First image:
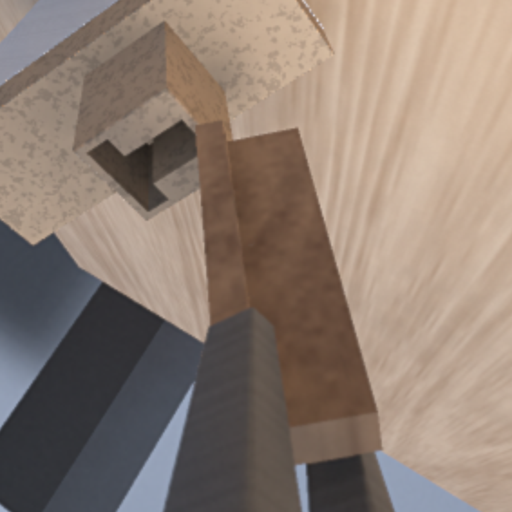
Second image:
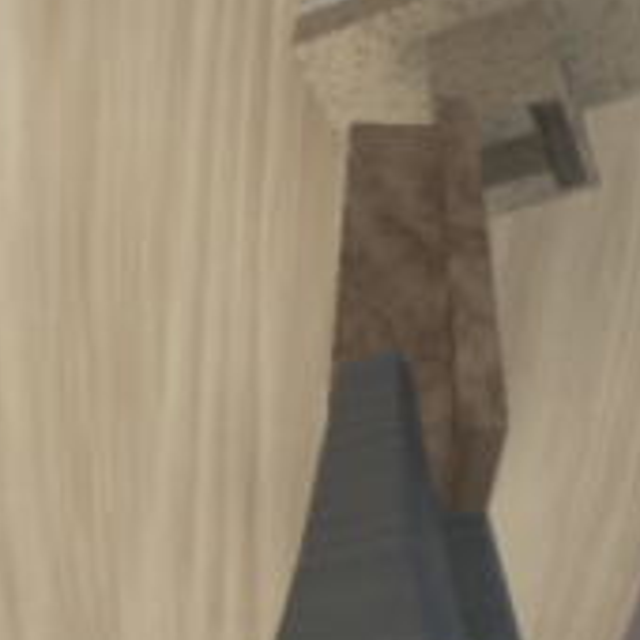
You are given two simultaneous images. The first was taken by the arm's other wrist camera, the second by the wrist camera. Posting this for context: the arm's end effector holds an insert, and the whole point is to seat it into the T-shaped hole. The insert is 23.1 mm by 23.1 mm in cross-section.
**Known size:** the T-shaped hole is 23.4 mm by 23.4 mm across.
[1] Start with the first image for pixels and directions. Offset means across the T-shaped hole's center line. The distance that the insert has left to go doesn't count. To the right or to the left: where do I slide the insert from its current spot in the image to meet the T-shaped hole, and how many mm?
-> To the left, 23.0 mm
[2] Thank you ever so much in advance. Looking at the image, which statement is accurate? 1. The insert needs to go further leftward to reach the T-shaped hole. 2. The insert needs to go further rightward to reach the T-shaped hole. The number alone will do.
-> 1
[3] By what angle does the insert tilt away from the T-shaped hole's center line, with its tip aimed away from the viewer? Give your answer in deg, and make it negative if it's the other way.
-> -1
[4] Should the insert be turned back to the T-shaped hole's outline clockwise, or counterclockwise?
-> counterclockwise
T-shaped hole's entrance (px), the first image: (156, 159)
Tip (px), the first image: (253, 154)
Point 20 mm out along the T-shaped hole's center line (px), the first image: (156, 214)
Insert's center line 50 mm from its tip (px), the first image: (283, 321)
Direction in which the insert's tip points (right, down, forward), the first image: [-0.07, -0.57, 0.82]
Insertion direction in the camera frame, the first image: [-0.08, -0.55, 0.83]
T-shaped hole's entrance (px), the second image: (519, 157)
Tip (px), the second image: (408, 145)
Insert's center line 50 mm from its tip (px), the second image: (411, 341)
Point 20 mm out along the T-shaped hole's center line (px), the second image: (530, 225)
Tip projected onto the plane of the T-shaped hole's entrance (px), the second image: (408, 141)
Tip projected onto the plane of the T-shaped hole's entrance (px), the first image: (252, 151)
